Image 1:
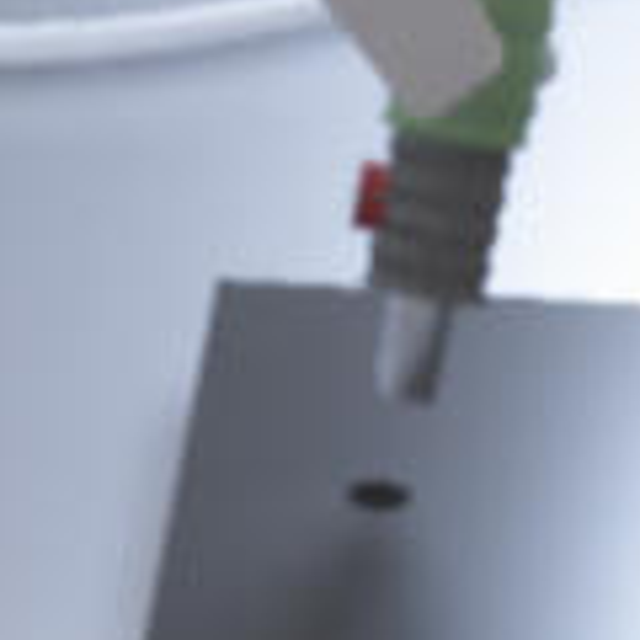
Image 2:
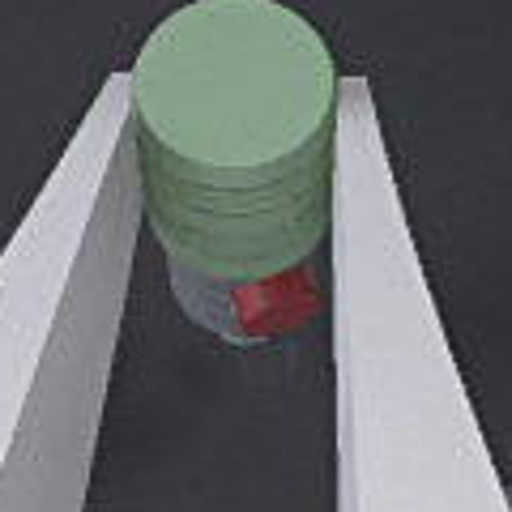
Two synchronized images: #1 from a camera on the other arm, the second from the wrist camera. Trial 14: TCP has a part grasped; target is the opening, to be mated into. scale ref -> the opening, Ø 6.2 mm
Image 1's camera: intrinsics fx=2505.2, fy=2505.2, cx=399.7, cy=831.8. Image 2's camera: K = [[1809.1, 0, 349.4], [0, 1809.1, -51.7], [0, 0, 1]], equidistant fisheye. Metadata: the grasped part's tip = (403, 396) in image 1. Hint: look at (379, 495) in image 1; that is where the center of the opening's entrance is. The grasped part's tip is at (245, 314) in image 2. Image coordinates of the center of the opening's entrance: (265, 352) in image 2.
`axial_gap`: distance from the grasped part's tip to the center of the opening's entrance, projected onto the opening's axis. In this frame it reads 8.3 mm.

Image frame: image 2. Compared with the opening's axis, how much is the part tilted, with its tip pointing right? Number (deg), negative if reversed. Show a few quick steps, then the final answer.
Tip at (245, 314)
30 mm back along its center line: (237, 153)
If it were straight, that would be at (366, 173)
The difference has a component of 124.4 px left
At about 13.59 px/mm, that's 124.4 / 13.59 = 9.2 mm
Its top leans asin(9.2 / 30) = 18° that way, so its tip points right
So: +18
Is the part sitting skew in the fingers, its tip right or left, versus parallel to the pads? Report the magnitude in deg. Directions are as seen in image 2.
0°
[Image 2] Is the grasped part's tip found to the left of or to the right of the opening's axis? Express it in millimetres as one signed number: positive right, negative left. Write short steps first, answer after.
Tip at (245, 314), opening at (265, 352)
Gap along the axis ≈ 8.3 mm
Pushed straight in, it lands at (219, 345)
Its miss has a component of 46.9 px left
Scale that way ≈ 10.81 px/mm
Offset = 46.9 / 10.81 = 4.3 mm
So: -4.3
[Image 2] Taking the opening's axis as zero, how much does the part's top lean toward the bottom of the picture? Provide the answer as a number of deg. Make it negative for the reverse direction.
-1
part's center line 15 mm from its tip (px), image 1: (436, 233)
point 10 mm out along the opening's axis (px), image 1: (383, 396)
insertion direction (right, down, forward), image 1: [-0.05, 0.82, 0.57]
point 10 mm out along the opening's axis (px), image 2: (300, 315)
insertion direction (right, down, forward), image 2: [-0.34, 0.51, 0.79]
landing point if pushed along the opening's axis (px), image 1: (399, 477)
